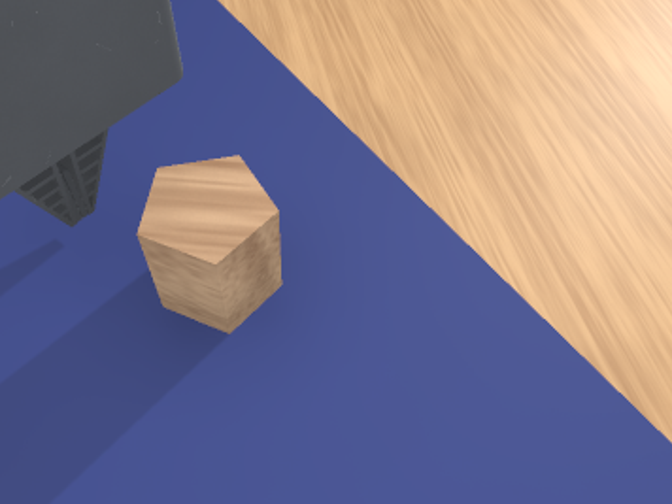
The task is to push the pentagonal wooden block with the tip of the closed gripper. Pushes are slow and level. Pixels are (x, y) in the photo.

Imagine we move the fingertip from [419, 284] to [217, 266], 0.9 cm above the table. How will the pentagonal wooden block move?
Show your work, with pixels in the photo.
In the photo, it goes mostly left.
The center of mass is at [213, 245]. Projected to the push's height, it's at [217, 266].
The push's line passes through the center of mass.
Pushing left, through the center of mass, slides it with almost no turn.
Answer: It slides along with almost no turn.
